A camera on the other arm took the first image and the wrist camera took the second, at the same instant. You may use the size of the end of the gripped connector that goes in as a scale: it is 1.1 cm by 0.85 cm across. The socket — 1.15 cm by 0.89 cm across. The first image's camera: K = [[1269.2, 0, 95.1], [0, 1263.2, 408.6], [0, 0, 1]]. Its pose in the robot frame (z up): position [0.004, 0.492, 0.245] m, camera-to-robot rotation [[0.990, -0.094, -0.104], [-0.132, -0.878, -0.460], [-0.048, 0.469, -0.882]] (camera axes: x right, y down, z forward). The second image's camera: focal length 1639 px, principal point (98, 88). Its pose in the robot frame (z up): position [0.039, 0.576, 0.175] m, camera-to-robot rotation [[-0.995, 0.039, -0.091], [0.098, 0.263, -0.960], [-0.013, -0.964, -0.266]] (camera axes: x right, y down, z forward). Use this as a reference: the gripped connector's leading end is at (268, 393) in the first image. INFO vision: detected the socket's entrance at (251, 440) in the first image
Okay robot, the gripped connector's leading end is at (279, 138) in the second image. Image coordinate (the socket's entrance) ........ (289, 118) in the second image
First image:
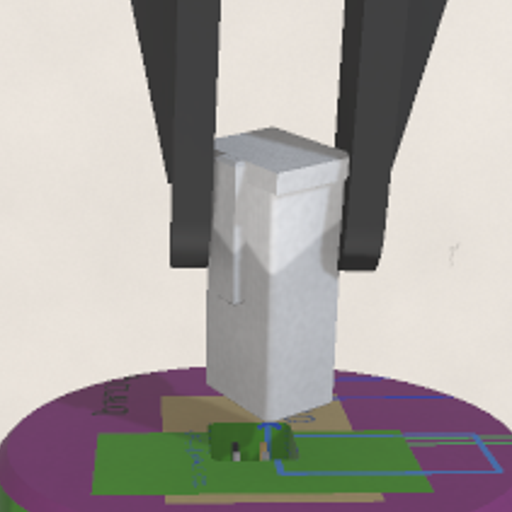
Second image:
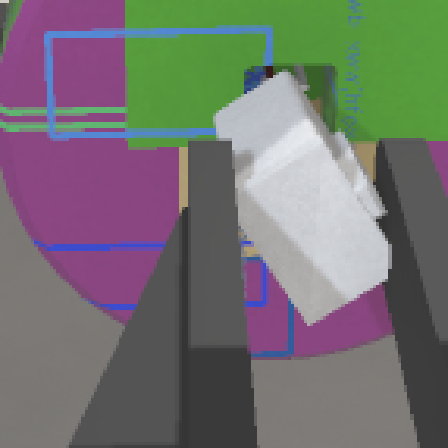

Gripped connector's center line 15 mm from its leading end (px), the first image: (272, 256)
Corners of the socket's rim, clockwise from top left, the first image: (206, 423), (289, 422), (301, 460), (211, 461)
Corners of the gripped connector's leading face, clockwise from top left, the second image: (209, 115), (287, 66), (348, 161), (272, 208)
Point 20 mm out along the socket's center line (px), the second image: (315, 219)
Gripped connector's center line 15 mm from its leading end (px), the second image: (299, 191)
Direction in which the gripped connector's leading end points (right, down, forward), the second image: [0.00, -0.27, 0.96]
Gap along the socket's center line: 5.4 mm
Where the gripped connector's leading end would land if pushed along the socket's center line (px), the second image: (273, 113)
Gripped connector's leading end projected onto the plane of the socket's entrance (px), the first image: (267, 442)

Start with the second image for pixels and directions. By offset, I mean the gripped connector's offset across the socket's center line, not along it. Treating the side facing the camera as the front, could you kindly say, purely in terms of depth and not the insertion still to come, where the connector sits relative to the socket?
In front of it

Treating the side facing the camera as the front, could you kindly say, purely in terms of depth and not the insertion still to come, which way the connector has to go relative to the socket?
Toward the back

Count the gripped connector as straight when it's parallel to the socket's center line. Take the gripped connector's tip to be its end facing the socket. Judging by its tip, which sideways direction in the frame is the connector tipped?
Left

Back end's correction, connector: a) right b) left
b

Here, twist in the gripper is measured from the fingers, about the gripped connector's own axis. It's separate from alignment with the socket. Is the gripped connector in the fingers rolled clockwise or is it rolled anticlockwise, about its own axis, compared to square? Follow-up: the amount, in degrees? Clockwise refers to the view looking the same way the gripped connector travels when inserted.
32° anticlockwise

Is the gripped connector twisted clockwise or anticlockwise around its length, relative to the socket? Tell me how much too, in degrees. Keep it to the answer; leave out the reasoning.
32° anticlockwise

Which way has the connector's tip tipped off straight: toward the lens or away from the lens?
Away from the lens, by 9°.

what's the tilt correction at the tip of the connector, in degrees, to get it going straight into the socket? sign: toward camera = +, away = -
+9°

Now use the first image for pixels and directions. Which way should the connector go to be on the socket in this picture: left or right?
left
